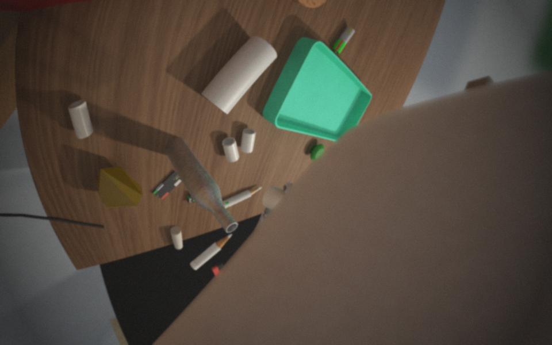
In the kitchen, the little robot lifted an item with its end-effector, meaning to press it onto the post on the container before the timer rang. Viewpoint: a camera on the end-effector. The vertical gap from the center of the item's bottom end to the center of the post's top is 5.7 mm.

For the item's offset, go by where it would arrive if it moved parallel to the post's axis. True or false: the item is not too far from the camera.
True
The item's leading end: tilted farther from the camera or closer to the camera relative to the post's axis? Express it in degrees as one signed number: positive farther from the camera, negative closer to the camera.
8
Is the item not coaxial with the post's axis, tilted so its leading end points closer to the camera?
No
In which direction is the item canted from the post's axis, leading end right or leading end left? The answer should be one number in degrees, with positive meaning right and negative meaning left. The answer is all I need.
-16
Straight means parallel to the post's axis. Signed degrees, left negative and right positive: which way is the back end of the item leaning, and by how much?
+16°
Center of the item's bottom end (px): x=269, y=196
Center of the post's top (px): x=231, y=227
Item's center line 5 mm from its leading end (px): x=275, y=198
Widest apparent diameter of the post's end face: 14 px
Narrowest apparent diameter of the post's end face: 7 px
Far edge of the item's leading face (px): x=273, y=201
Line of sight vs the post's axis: 62°
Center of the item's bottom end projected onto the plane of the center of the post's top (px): x=264, y=191
